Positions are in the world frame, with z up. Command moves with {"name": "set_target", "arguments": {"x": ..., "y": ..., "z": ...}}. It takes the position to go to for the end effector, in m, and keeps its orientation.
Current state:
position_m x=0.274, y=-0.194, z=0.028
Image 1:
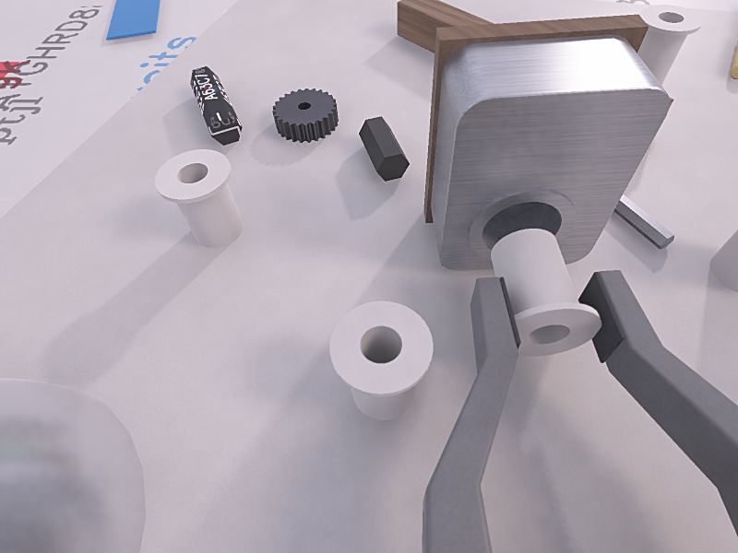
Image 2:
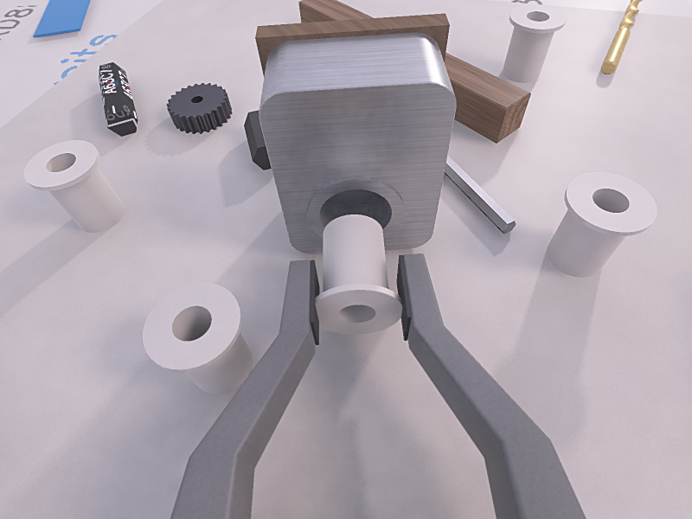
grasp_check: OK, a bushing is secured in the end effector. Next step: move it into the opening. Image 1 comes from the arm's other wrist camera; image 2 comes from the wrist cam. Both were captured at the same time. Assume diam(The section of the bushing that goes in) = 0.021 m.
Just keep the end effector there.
{"name": "set_target", "arguments": {"x": 0.274, "y": -0.194, "z": 0.028}}
